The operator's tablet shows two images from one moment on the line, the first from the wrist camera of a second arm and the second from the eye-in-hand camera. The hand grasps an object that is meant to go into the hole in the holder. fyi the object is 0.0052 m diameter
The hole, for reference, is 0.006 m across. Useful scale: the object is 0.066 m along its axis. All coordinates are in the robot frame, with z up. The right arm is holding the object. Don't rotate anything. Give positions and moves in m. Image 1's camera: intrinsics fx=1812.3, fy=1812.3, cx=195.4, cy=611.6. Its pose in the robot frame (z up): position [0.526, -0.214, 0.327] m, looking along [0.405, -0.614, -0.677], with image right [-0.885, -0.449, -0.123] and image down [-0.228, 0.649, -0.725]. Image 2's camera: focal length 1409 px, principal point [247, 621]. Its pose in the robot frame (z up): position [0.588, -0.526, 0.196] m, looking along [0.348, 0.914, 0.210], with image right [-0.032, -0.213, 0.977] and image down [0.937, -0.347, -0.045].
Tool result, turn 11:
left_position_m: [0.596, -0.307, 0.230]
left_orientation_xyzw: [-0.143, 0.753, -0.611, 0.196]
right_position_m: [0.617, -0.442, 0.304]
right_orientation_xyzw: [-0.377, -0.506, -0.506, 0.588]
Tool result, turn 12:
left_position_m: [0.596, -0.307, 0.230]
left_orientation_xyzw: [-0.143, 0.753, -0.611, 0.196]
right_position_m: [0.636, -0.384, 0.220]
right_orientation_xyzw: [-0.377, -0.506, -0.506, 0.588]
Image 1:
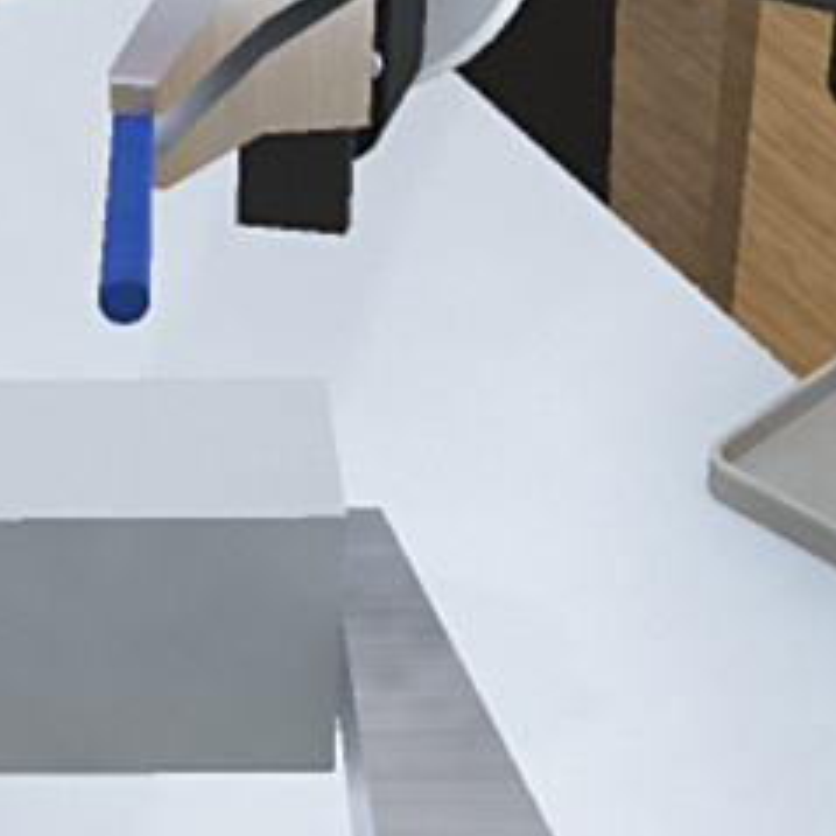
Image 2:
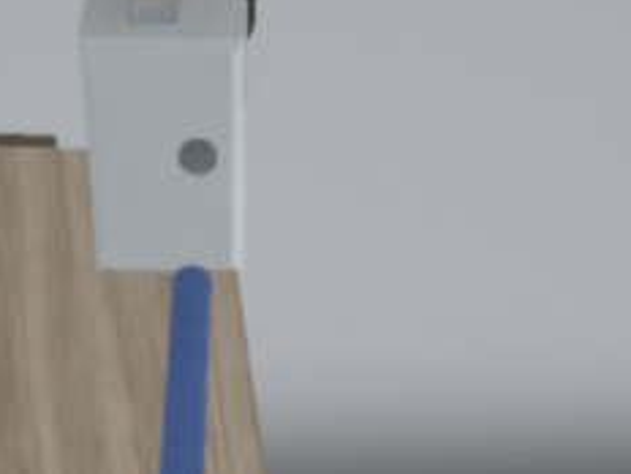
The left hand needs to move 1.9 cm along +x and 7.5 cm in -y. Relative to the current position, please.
[0.019, -0.075, 0.000]
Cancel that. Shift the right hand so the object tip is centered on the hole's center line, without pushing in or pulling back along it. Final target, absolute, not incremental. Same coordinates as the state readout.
[0.636, -0.384, 0.220]
